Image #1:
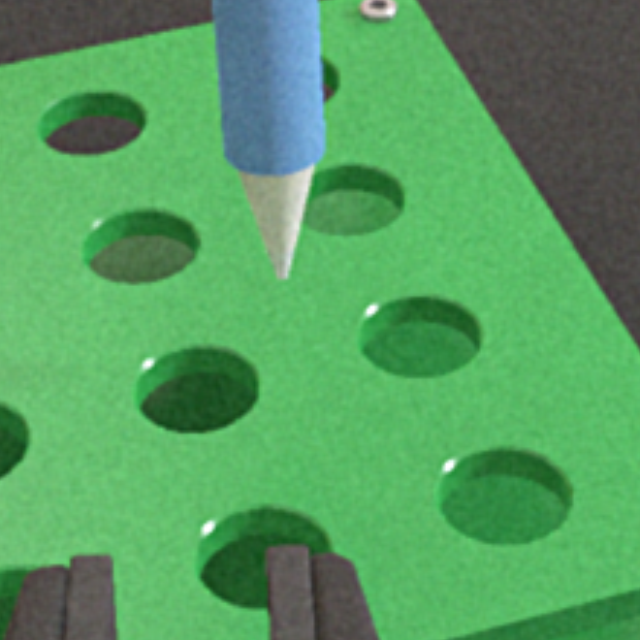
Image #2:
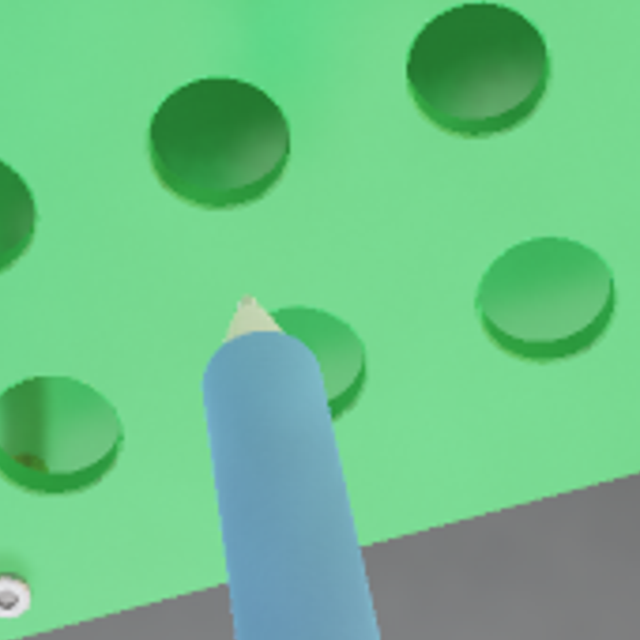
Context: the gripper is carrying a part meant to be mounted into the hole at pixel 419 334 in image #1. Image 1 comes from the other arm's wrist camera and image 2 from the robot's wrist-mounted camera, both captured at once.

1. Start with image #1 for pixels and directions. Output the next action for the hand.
Swing the part's rear end 5° toward the viewer, pivoting on its leading end. Move the part 14.1 mm to the right and 4.6 mm away from the viewer. Then slide it straight in.
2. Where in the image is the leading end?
(282, 276)
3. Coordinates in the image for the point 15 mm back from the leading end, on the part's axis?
(274, 152)
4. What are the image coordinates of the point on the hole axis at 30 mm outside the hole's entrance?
(416, 108)
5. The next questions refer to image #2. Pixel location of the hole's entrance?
(297, 369)
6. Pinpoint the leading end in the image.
(246, 299)
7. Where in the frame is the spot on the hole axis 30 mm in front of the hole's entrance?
(301, 541)
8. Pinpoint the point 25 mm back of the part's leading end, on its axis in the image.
(272, 441)
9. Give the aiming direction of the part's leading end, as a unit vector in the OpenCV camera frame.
[-0.13, -0.40, 0.91]
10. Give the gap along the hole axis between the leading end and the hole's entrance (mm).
12.6
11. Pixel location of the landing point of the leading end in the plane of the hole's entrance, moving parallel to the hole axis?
(247, 236)
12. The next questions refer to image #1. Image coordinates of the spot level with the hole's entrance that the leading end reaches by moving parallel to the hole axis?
(287, 368)
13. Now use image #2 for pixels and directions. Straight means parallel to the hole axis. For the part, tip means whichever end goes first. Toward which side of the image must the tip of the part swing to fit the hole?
Right
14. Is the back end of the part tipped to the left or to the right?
right
